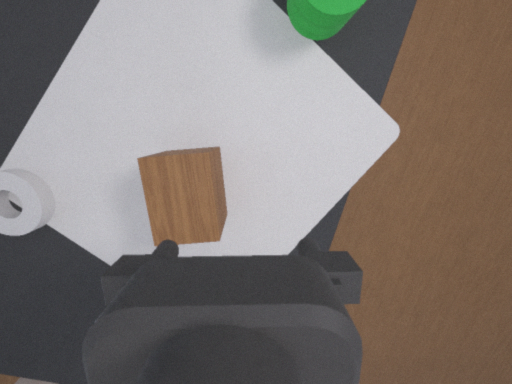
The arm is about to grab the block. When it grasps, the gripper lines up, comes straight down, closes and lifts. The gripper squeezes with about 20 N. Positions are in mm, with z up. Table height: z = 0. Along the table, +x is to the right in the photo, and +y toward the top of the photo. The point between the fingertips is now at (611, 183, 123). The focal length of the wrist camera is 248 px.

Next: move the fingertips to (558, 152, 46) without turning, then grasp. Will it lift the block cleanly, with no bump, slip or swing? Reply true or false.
false

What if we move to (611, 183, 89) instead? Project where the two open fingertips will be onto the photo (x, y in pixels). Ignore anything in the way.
(191, 229) and (289, 227)

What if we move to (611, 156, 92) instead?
(192, 261) and (288, 259)
